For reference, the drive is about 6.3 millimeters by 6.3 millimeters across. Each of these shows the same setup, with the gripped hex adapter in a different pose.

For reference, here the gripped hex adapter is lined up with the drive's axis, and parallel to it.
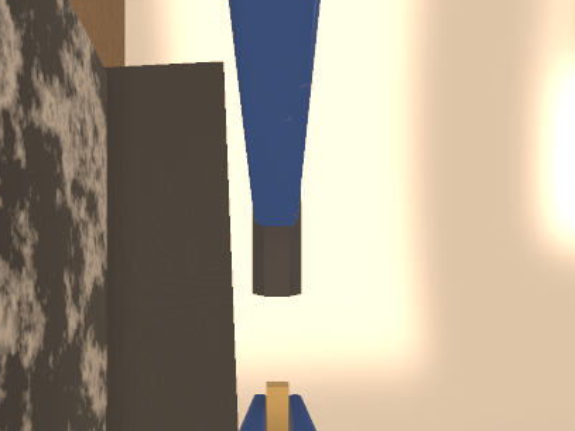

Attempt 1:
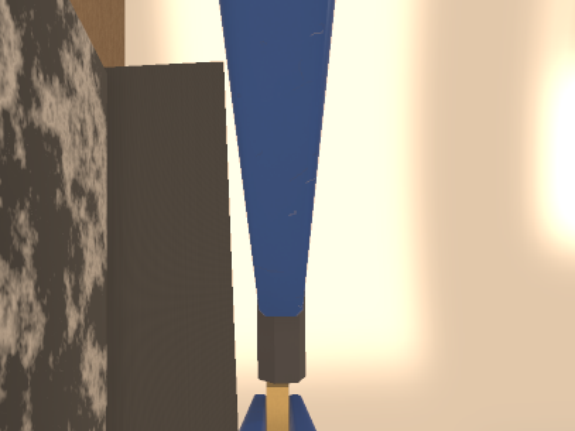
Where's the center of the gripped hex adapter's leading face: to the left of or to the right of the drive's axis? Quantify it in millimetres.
right, 1.2 mm
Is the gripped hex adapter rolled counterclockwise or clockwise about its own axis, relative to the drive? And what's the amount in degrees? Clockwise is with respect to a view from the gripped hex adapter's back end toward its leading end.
counterclockwise, 13.5°
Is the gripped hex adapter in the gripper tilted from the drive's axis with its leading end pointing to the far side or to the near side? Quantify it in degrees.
0.0°
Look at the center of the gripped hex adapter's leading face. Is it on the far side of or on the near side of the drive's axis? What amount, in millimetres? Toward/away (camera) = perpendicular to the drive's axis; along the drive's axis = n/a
near side, 0.6 mm
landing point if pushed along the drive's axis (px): [281, 385]

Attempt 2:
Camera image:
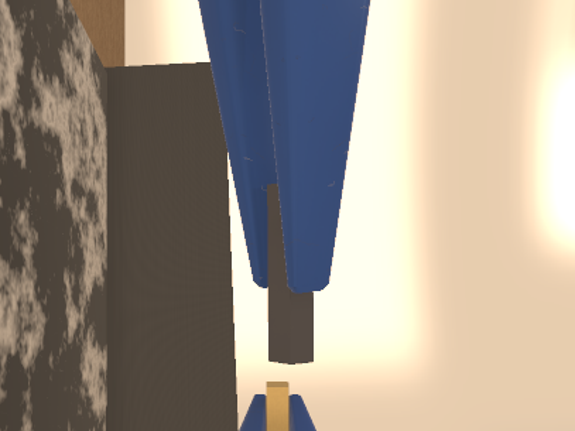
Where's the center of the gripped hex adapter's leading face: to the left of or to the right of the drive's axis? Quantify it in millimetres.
right, 3.9 mm
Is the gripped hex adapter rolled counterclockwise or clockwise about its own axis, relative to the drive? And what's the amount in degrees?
counterclockwise, 26.5°
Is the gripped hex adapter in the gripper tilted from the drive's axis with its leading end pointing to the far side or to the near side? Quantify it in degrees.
0.0°
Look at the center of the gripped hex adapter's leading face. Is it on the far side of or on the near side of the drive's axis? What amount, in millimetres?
near side, 5.7 mm
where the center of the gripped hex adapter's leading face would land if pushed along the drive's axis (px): [291, 390]

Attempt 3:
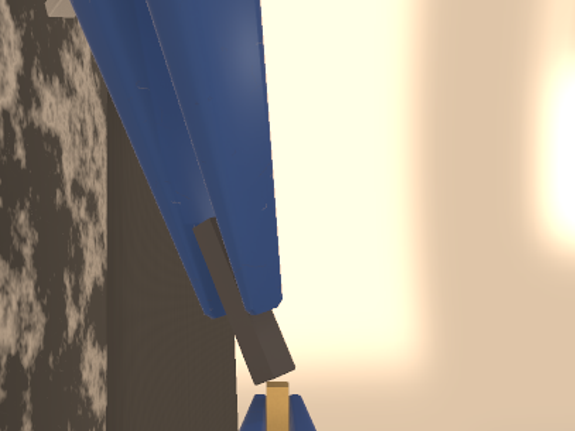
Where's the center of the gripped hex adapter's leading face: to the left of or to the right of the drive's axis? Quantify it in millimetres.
left, 0.5 mm
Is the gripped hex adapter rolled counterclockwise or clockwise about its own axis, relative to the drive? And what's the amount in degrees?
counterclockwise, 28.9°
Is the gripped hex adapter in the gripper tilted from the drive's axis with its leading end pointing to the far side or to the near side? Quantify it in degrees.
near side, 10.5°
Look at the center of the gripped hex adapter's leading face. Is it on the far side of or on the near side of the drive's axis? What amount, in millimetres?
near side, 2.9 mm
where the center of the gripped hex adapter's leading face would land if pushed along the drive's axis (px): [275, 387]

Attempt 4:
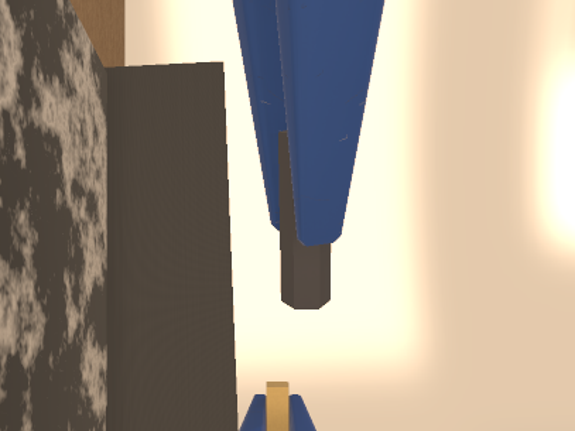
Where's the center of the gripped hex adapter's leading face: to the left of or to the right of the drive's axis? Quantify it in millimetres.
right, 8.1 mm
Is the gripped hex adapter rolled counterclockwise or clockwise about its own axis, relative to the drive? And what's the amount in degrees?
counterclockwise, 0.3°
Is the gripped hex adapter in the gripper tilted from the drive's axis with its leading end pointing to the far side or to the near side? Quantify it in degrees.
far side, 15.2°
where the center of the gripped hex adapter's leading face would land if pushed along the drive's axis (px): [306, 384]

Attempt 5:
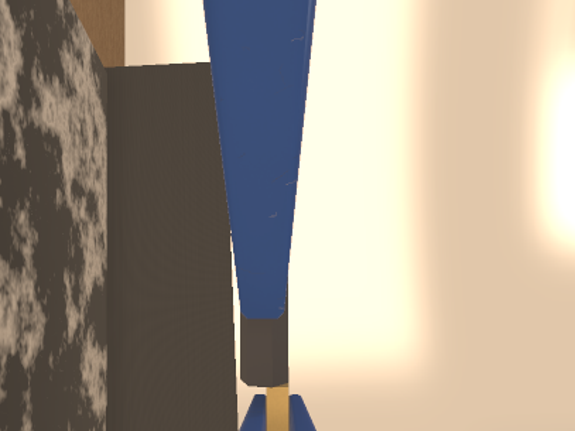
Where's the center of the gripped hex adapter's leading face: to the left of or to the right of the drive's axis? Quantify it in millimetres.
left, 3.8 mm
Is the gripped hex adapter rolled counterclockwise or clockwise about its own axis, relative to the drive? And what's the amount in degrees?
clockwise, 10.2°
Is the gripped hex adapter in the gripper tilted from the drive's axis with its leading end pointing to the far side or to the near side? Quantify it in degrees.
0.0°
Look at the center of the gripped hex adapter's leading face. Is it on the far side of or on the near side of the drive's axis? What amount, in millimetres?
0.0 mm
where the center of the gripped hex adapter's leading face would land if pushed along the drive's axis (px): [264, 384]

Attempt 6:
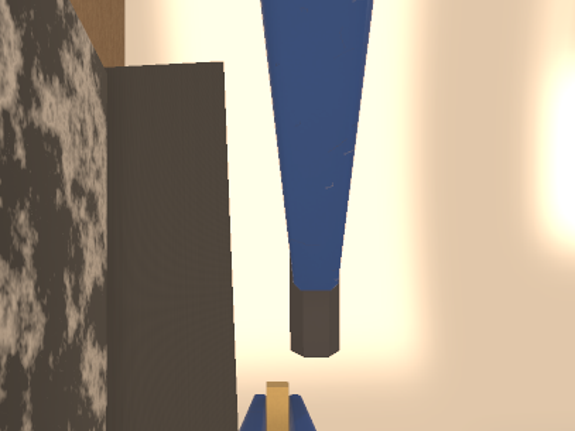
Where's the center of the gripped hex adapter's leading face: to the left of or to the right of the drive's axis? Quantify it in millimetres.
right, 10.6 mm
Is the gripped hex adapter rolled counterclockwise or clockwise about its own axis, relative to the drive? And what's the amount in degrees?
0.0°
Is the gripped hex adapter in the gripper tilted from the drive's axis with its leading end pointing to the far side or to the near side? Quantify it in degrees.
far side, 5.8°
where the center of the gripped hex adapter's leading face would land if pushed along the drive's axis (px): [315, 384]

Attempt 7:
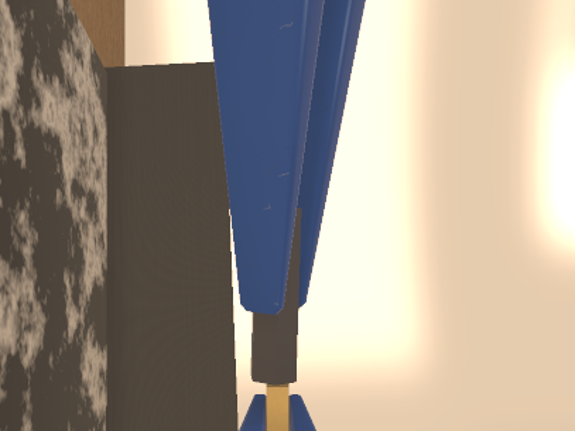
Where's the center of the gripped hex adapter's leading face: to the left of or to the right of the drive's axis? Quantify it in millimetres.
left, 1.3 mm
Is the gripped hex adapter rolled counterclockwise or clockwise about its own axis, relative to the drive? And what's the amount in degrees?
clockwise, 24.1°
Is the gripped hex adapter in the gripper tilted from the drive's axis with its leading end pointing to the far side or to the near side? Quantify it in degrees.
far side, 0.7°
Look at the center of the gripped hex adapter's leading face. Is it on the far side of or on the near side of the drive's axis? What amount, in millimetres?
near side, 3.2 mm
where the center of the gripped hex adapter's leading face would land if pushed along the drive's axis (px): [273, 387]
